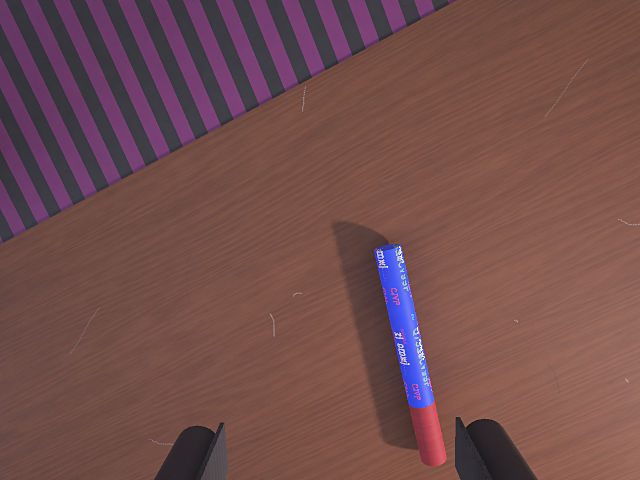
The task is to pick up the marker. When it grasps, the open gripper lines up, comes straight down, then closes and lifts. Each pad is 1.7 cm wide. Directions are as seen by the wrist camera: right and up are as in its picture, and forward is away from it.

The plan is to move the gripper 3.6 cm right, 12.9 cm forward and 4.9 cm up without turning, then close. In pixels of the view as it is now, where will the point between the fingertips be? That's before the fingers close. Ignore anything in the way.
(390, 263)

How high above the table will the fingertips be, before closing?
0.9 cm

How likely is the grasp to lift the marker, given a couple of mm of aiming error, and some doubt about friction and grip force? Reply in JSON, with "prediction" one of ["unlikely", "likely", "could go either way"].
{"prediction": "could go either way"}
